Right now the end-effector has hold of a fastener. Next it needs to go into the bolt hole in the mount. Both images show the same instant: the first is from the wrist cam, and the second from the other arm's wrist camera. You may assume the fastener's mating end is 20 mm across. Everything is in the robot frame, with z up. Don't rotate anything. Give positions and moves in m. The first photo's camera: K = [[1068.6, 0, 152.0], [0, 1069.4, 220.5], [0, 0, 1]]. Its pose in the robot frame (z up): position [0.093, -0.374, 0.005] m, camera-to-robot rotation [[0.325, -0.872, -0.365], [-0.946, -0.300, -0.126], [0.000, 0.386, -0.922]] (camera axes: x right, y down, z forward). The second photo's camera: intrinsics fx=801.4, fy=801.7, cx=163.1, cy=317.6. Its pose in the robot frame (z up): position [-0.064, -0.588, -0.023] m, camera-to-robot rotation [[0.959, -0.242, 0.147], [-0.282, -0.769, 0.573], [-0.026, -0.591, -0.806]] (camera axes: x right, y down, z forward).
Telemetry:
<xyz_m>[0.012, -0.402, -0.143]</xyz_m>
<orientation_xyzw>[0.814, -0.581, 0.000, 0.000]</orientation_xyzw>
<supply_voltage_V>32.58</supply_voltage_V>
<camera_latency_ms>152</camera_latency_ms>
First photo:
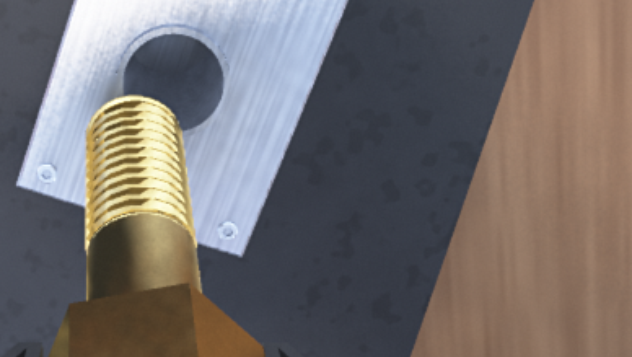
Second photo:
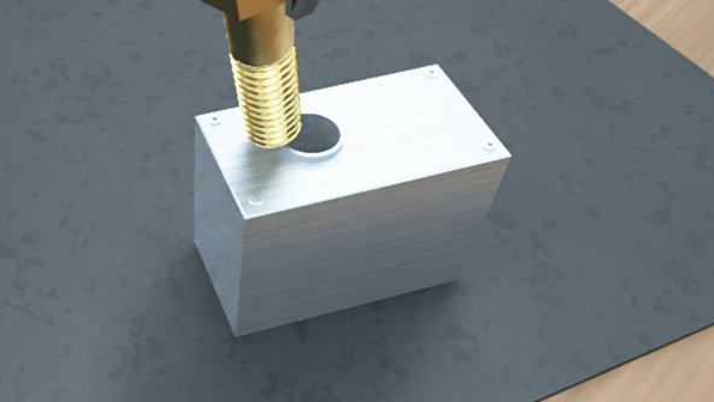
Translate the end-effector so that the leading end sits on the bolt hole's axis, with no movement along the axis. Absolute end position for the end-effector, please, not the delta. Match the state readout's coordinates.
[0.024, -0.406, -0.143]
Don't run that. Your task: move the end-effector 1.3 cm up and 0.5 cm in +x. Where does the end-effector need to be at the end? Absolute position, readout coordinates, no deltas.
[0.017, -0.402, -0.130]
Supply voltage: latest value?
32.58 V
